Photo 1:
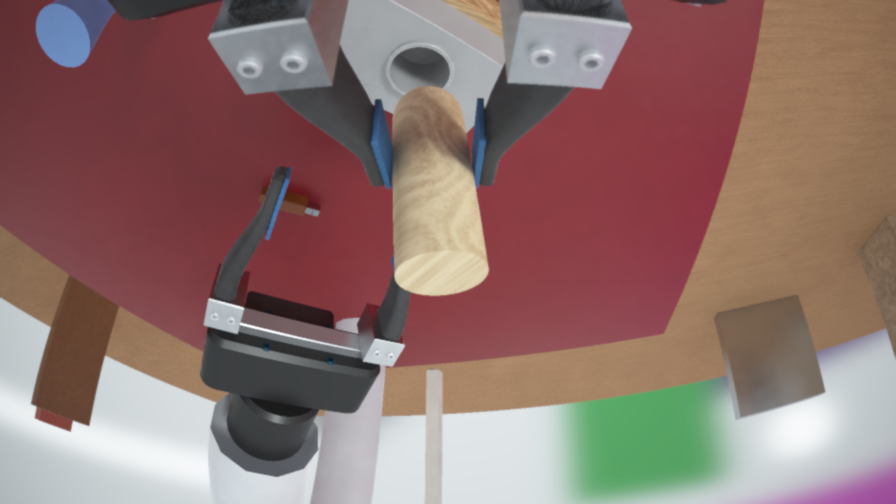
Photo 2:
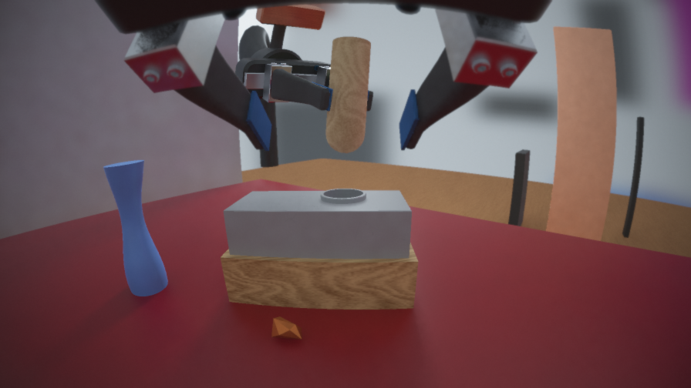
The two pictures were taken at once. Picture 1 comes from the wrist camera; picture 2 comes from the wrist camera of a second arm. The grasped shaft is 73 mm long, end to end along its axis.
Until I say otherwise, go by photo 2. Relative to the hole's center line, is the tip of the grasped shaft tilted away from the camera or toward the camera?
toward
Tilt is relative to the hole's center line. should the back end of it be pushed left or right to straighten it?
left
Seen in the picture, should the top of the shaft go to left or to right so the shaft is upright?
left
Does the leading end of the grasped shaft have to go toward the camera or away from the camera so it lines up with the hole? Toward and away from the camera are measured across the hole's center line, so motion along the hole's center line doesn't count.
toward
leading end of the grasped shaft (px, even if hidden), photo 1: (426, 99)
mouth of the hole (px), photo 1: (419, 72)
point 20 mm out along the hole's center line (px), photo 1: (417, 100)
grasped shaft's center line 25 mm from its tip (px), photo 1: (430, 146)
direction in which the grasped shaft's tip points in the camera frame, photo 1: [-0.09, -0.85, 0.51]
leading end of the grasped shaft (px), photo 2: (343, 152)
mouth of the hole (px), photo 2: (343, 193)
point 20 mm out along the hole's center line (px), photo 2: (342, 161)
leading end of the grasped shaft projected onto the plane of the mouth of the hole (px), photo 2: (344, 191)
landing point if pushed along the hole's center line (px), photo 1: (428, 63)
